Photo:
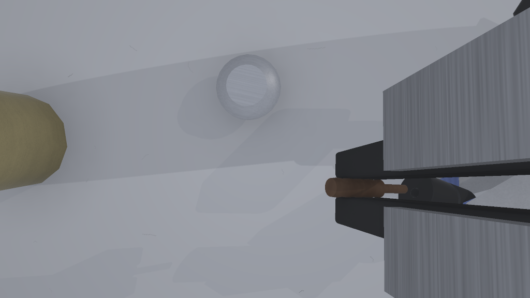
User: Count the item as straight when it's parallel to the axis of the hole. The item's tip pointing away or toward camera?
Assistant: away

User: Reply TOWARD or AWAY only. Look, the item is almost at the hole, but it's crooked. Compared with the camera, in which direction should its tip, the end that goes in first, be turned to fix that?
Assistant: TOWARD

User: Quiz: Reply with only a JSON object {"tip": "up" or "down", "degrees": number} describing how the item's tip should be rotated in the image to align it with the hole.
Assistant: {"tip": "down", "degrees": 12}

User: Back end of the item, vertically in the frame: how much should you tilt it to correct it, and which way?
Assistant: 12°, up

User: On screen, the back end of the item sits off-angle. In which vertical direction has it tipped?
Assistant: Down
